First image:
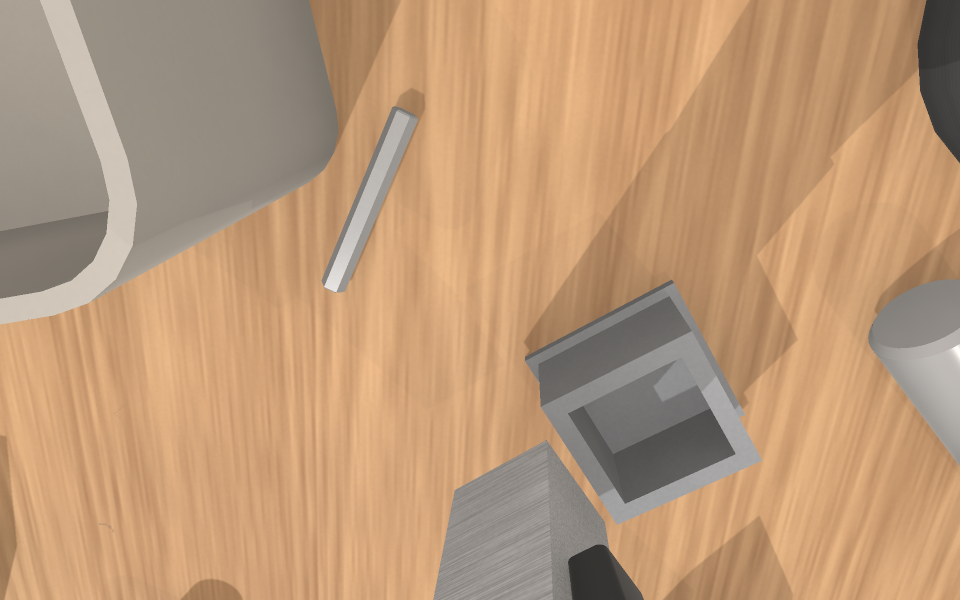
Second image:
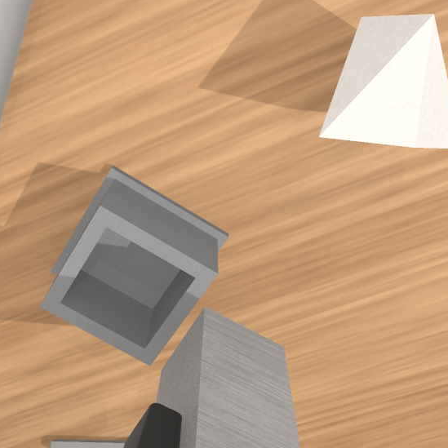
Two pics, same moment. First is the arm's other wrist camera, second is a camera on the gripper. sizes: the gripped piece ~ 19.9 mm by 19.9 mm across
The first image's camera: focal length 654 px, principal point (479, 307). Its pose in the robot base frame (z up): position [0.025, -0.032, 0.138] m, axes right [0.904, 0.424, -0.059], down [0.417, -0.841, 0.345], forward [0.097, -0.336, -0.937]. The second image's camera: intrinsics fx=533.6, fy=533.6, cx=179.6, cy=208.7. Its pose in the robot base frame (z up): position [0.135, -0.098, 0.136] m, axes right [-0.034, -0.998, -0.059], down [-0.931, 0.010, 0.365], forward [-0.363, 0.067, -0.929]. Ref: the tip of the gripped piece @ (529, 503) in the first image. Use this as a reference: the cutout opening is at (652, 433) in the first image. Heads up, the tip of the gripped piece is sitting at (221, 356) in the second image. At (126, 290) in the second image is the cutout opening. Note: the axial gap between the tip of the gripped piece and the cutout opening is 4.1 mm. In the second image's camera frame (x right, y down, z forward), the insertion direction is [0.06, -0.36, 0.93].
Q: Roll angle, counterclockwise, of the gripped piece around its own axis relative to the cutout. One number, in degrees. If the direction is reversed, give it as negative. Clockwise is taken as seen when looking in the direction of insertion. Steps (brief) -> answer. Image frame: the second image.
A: Across its tip, its midline runs from (186, 338) to (256, 373)
Matched to the cutout, that would run from (186, 336) to (255, 374)
So it's rolled about 3° counterclockwise
=> 3
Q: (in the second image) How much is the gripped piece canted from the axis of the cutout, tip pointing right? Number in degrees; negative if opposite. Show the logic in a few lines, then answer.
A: Tip at (221, 356)
20 mm back along its center line: (220, 423)
If it were straight, that would be at (223, 421)
The difference has a component of 1.8 px left
At about 5.27 px/mm, that's 1.8 / 5.27 = 0.3 mm
Its tail end leans asin(0.3 / 20) = 1° that way, so its tip points right
=> 1
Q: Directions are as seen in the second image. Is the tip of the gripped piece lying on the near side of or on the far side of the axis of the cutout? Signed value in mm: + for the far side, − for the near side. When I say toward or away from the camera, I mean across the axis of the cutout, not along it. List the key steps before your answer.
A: The second image: tip at (221, 356), cutout at (126, 290)
The first image: tip at (529, 503), cutout at (652, 433)
Let g be the gap along the axis, d the offset away from the second image's camera, and s the offset to the right in the second image
s ≈ 22.9 mm
In the second image it looks 8.1 mm out along the axis: 0.52 g + 0.84 d - 0.15 s = 8.1
In the first image it looks 5.5 mm out along the axis: 0.54 g - 0.69 d + 0.48 s = 5.5
Solving: g = 4.1 mm, d = 11.2 mm
=> 11.2
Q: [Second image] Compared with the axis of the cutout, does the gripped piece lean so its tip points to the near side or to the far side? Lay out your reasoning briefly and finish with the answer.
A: If it were straight, the gripped piece would be seen about 37° from end-on
It's seen about 39° from end-on
Its tail end leans 39 - 37 = 2° to the far side, so its tip points to the near side
=> near side
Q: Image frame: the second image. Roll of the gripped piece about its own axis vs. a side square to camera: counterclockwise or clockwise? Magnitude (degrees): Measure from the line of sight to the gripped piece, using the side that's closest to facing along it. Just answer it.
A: 30° clockwise
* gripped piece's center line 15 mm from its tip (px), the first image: (529, 558)
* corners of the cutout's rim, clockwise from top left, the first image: (567, 413), (681, 357), (735, 454), (625, 503)
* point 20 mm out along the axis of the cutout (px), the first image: (676, 502)
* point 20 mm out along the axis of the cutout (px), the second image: (110, 344)
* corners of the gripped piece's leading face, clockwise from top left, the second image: (206, 308), (278, 345), (235, 399), (166, 366)
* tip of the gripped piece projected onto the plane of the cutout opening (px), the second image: (221, 344)
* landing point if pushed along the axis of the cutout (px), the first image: (529, 489)
